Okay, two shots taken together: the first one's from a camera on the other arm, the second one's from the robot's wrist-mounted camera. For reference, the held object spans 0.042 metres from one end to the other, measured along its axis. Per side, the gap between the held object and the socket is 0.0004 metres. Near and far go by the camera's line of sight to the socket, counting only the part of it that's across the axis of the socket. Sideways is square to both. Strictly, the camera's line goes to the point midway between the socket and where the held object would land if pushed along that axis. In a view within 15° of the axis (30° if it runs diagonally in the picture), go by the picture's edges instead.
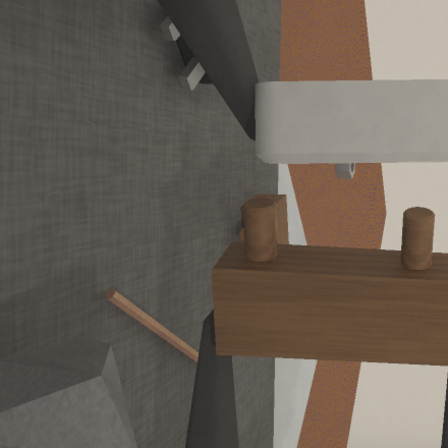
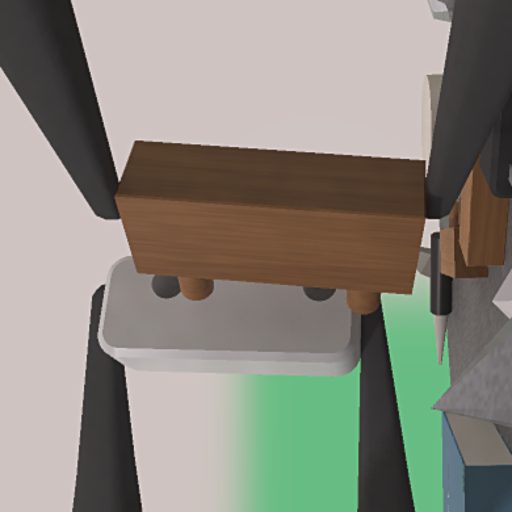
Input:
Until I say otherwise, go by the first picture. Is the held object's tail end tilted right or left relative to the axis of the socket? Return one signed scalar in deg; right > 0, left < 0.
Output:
-2
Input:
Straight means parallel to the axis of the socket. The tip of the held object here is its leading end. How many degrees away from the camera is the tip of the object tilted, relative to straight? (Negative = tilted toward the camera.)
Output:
-19°
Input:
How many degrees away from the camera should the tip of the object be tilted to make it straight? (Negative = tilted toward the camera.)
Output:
19°
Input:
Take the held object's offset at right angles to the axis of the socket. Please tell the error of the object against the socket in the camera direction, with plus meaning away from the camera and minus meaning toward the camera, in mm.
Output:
-5.4 mm
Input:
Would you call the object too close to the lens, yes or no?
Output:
Yes
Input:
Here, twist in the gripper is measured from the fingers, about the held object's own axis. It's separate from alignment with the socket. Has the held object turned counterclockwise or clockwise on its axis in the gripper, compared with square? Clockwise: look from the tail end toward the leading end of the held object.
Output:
clockwise
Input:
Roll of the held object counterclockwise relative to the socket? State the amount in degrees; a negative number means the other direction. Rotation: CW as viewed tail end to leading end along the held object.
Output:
-2
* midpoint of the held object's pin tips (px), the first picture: (339, 207)
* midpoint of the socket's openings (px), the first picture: (387, 162)
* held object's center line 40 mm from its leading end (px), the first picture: (337, 336)
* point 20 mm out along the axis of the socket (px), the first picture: (388, 234)
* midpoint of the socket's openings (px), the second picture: (243, 283)
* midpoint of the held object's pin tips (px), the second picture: (279, 295)
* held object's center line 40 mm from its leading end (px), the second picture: (273, 183)
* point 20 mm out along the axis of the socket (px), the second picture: (228, 257)
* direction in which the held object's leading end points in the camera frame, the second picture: [-0.01, 0.62, 0.78]
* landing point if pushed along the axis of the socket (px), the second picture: (286, 309)
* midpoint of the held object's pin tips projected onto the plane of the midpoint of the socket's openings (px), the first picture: (339, 162)
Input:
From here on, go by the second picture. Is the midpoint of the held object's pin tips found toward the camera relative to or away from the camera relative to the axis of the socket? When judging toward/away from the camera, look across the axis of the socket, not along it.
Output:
toward
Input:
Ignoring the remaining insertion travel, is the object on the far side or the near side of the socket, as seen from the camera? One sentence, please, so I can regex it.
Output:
It is on the near side.
